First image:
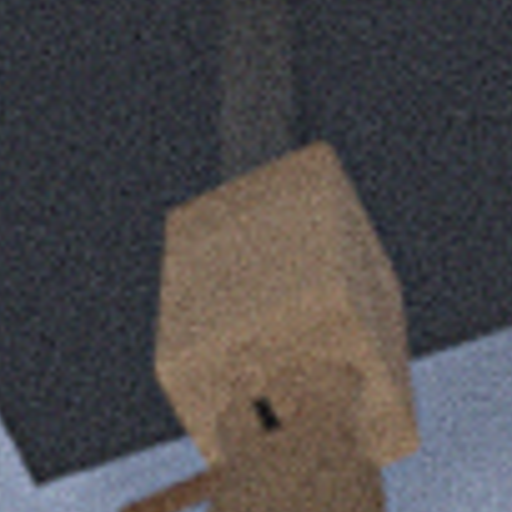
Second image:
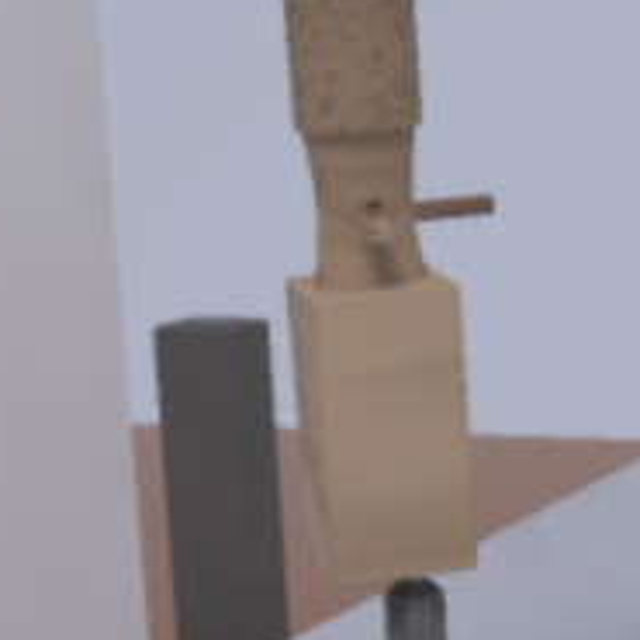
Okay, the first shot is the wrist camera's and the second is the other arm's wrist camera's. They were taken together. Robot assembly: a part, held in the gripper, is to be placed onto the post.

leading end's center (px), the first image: (283, 253)
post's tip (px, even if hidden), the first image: (259, 240)
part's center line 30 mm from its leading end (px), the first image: (290, 446)
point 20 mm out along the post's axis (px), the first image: (260, 384)
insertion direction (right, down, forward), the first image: [-0.01, -0.60, 0.80]
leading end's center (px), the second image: (392, 558)
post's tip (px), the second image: (412, 579)
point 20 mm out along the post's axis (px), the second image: (400, 353)
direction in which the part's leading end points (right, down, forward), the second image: [0.05, 0.96, 0.28]
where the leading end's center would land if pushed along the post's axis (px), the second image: (393, 579)
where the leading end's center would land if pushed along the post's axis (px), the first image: (283, 241)
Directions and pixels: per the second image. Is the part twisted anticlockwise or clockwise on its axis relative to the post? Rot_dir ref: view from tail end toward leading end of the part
anticlockwise
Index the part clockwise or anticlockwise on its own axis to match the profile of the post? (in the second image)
clockwise
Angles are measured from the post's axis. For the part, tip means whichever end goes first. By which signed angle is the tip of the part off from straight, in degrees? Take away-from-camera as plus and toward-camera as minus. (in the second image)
+5°
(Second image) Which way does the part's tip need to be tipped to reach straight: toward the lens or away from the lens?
Toward the lens, by 5°.
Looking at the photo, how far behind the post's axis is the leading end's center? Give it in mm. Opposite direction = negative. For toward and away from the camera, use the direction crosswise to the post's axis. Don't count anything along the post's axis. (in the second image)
0
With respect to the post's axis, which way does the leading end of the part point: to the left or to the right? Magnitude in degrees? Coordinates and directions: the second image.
right, 1°
